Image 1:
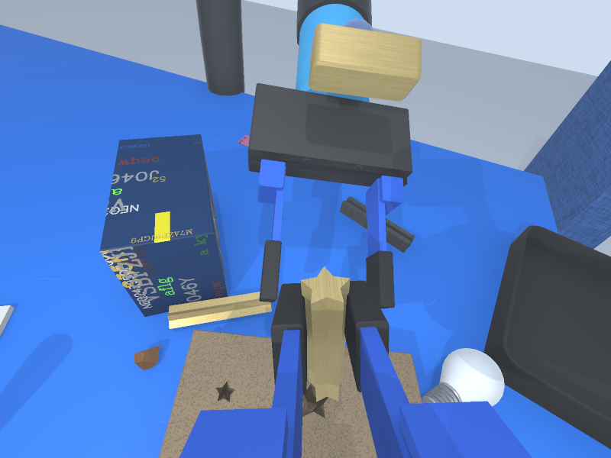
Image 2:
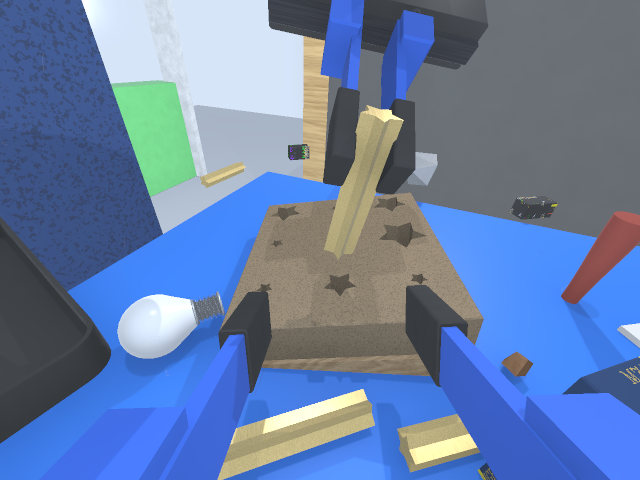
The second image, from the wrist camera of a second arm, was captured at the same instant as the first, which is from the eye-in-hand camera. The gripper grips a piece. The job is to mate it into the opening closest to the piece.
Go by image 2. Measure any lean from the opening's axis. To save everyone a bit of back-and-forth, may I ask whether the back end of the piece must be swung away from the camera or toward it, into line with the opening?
Away

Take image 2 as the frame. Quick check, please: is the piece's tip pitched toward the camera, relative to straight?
No

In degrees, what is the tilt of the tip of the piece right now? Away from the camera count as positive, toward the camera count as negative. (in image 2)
+10°

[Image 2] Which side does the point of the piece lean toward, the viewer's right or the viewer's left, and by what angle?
The viewer's left, 16°

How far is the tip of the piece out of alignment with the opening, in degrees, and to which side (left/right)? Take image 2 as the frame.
16 degrees, left

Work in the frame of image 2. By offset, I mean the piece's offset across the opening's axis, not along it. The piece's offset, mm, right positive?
1 mm

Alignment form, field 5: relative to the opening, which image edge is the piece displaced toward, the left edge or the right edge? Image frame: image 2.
Right edge

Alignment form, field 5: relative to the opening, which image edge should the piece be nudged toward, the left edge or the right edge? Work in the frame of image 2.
Left edge
